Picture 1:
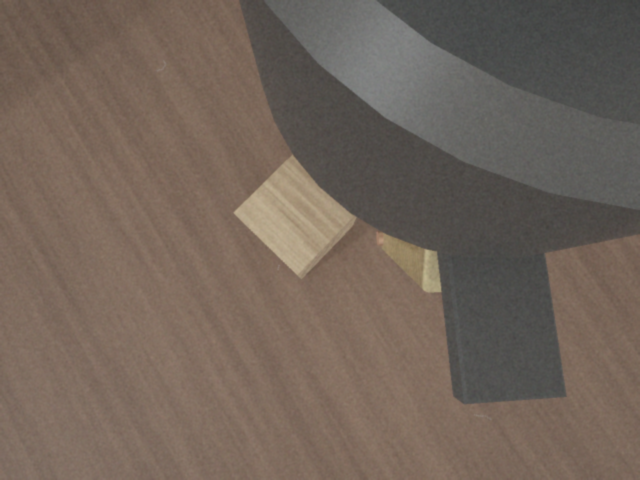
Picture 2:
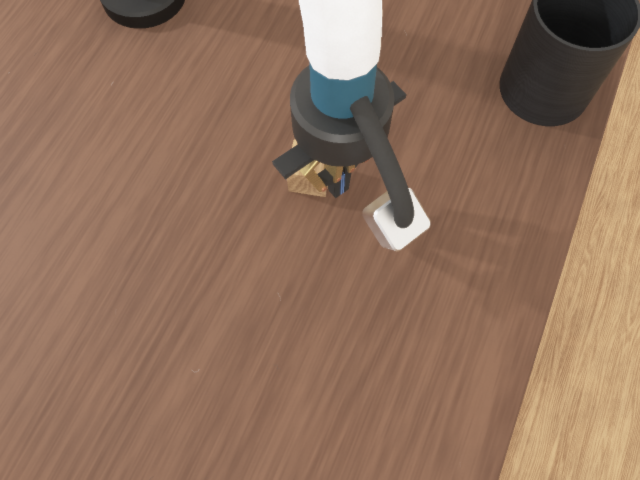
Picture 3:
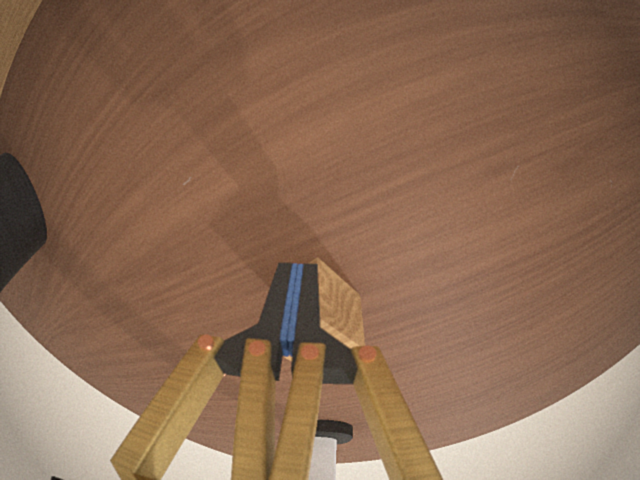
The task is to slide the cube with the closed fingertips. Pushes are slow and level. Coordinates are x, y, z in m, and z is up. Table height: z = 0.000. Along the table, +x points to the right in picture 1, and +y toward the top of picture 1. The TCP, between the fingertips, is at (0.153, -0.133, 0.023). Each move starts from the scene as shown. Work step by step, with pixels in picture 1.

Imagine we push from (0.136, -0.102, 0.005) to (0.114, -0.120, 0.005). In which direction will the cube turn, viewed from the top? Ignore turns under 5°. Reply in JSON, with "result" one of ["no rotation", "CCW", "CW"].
Center of mass: (298, 220)
Path: (336, 145) to (291, 182)
Looking along the push, its line passes 0.018 m right of the center of mass.
Pushing on the right turns it counterclockwise.
Answer: {"result": "CCW"}

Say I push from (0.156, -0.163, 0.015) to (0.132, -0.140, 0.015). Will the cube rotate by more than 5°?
Center of mass: (298, 220)
Path: (386, 270) to (330, 218)
Looking along the push, its line passes 0.011 m right of the center of mass.
Pushing on the right turns it counterclockwise.
Answer: Yes.

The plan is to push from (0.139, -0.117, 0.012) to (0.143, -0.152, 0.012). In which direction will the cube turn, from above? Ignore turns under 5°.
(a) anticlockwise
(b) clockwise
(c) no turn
Center of mass: (298, 220)
Path: (345, 170) to (355, 248)
Looking along the push, its line passes 0.023 m left of the center of mass.
Pushing on the left turns it clockwise.
Answer: b
